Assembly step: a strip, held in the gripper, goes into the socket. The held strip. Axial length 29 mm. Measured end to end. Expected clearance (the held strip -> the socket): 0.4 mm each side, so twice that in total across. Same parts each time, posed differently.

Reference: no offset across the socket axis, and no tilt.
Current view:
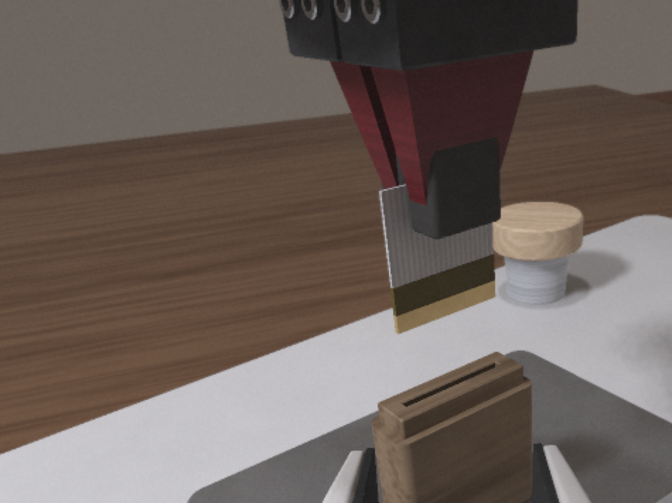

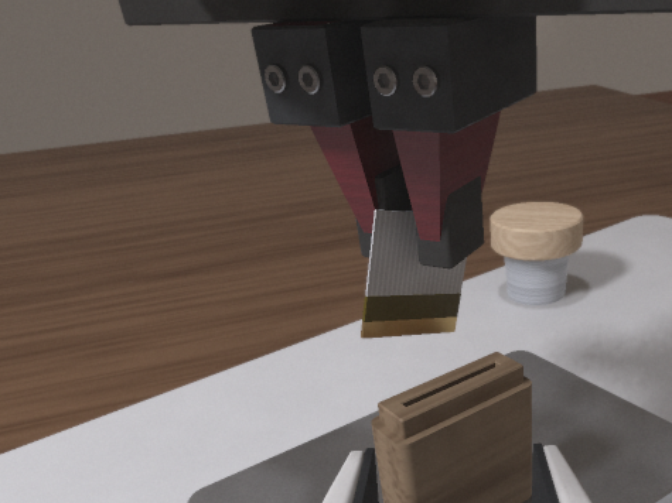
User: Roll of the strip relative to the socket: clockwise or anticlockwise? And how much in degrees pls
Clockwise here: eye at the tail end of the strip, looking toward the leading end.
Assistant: Clockwise, 3°
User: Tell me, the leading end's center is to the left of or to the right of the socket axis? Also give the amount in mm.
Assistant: Left, 9 mm
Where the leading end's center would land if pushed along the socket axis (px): (412, 356)

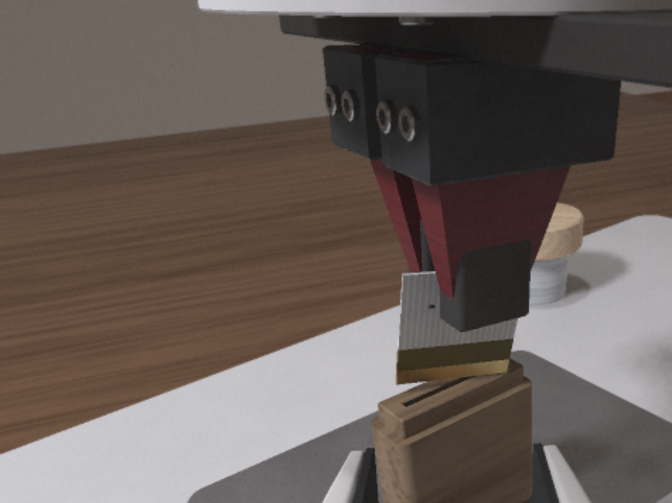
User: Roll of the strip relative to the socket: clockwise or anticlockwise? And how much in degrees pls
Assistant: Clockwise, 21°
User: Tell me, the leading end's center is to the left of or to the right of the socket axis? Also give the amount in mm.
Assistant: 0 mm
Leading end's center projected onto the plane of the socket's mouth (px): (452, 382)

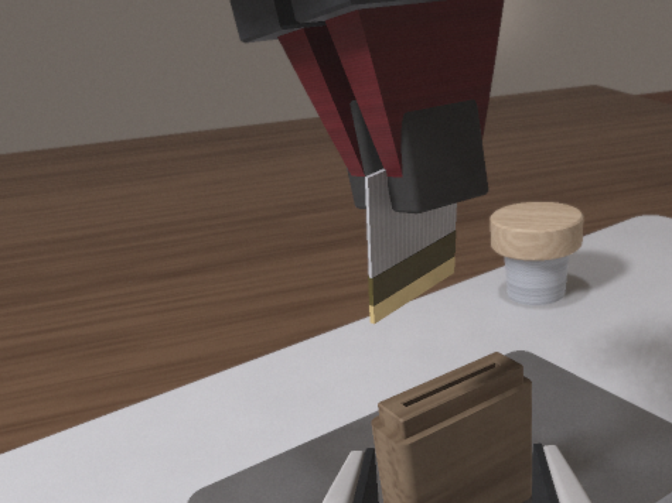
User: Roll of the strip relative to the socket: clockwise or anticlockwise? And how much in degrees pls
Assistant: Anticlockwise, 16°
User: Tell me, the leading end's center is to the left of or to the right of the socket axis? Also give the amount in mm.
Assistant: Left, 7 mm
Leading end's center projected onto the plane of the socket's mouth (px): (424, 393)

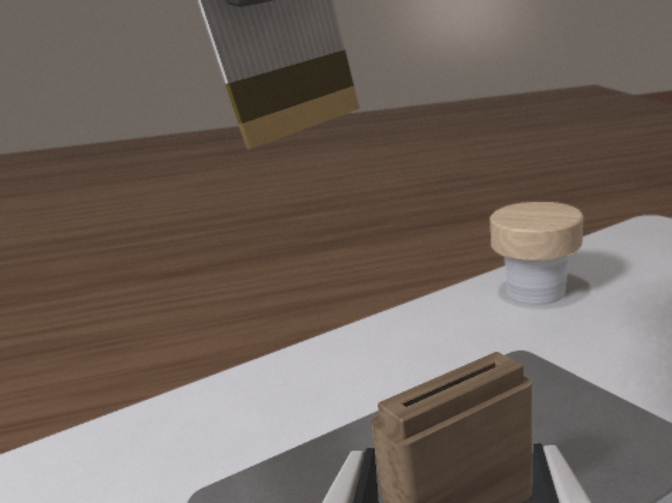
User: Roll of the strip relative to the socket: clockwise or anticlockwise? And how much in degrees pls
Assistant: Anticlockwise, 15°
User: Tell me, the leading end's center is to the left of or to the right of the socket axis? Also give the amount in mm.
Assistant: Left, 23 mm
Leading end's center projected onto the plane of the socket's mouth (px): (353, 401)

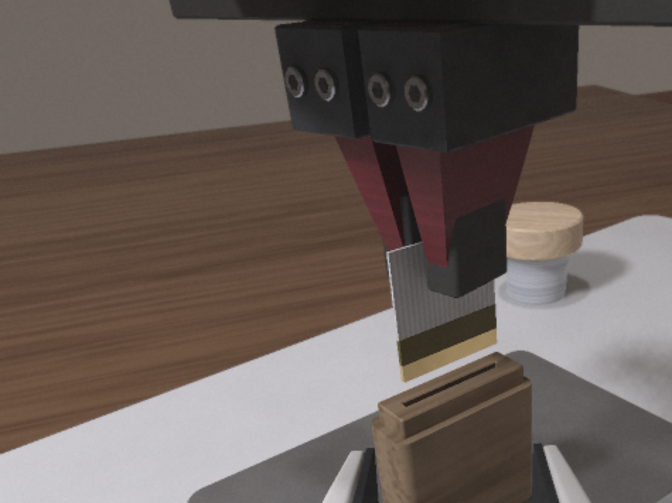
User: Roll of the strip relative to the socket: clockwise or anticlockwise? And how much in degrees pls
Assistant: 0°
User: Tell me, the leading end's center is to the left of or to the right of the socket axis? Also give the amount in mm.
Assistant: 0 mm
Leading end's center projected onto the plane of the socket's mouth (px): (452, 382)

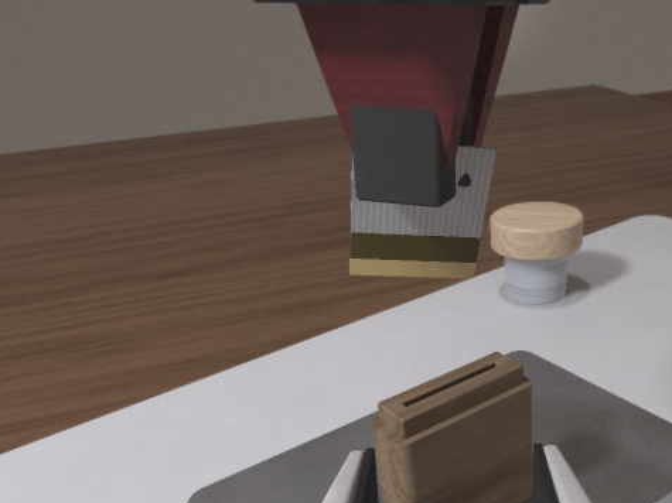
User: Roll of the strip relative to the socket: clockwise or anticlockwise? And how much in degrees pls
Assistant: Clockwise, 29°
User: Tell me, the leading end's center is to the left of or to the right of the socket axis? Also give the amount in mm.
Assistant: Left, 7 mm
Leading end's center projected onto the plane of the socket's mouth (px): (423, 379)
